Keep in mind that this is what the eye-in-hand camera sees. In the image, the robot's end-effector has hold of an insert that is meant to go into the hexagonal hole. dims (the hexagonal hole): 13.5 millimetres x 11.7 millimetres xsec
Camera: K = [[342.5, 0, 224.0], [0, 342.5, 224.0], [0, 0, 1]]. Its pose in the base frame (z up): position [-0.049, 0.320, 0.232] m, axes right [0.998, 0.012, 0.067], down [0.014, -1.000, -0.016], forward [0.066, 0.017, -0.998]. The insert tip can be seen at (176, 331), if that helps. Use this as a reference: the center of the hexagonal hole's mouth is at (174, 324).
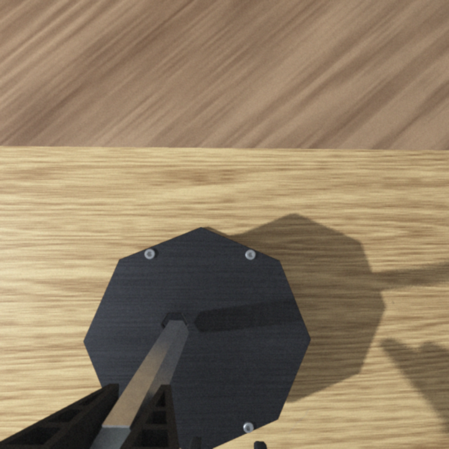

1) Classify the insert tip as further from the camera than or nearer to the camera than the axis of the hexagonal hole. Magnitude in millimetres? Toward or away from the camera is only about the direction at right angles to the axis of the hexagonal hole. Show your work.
Tip at (176, 331), hexagonal hole at (174, 324)
Gap along the axis ≈ 10.9 mm
Pushed straight in, it lands at (177, 325)
Its miss has a component of 0.3 px further from the camera
Scale that way ≈ 1.89 px/mm
Offset = 0.3 / 1.89 = 0.2 mm
=> 0.2 mm further
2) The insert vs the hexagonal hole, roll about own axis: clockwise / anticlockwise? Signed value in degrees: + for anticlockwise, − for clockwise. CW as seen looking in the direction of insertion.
0
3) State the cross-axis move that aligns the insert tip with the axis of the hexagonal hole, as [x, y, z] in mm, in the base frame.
[-1.5, 0.5, 0.0]
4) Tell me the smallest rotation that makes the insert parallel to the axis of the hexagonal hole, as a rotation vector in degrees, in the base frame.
[0, 4, 0]
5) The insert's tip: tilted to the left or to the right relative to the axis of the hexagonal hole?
Right
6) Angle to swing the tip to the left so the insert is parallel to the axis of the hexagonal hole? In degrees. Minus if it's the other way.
+4
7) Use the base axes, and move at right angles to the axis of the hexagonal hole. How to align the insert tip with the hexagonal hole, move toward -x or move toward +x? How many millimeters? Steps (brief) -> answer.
Move to the right ≈ -1.6 mm, along [0.97, -0.24, 0.00]
Move further from the camera ≈ -0.1 mm, along [-0.24, -0.97, 0.00]
x: -1.6 × 0.97 + -0.1 × -0.24 = -1.5 mm
=> 1.5 mm -x
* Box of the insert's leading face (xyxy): [163, 320, 188, 343]
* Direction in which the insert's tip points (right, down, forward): [0.01, 0.02, 1.00]
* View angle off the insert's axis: 18 degrees
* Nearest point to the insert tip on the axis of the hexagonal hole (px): (173, 330)
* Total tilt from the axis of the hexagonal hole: 4 degrees
